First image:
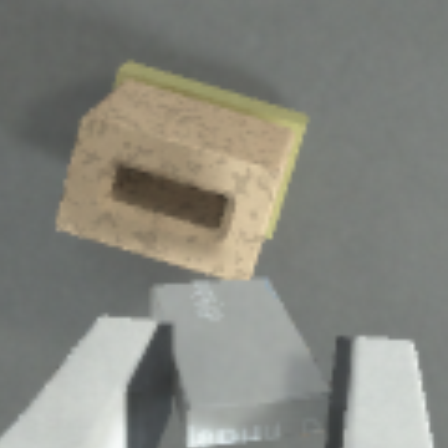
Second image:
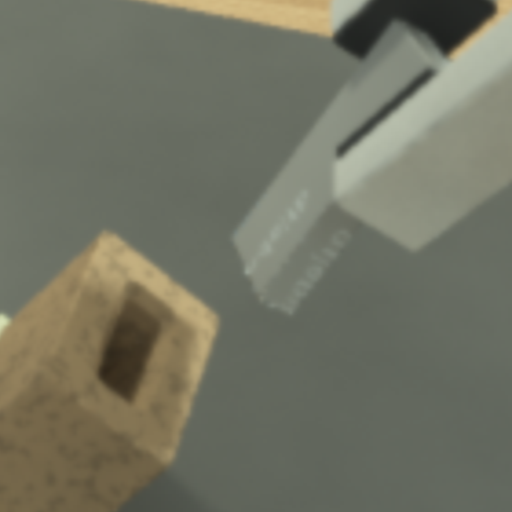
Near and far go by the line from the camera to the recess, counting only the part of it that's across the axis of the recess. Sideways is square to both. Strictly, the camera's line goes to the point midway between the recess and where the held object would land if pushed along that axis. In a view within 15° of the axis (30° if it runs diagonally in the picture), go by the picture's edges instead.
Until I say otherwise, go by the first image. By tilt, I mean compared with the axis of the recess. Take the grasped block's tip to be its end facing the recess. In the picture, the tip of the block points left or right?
left
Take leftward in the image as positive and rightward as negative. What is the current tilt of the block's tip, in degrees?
17°
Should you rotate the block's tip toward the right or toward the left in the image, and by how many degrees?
Toward the right, 17°
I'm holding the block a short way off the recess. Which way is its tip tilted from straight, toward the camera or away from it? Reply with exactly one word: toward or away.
away
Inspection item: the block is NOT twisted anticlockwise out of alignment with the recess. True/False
False
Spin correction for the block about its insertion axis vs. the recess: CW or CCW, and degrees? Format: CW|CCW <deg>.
CW 13
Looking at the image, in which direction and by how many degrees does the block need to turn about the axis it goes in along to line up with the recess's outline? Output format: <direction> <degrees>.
clockwise 13
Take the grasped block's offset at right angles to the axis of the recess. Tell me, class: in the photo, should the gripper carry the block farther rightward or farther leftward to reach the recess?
It should carry it farther leftward.
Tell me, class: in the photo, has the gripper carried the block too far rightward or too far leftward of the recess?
It has carried it too far rightward.
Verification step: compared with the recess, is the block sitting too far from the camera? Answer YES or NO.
YES
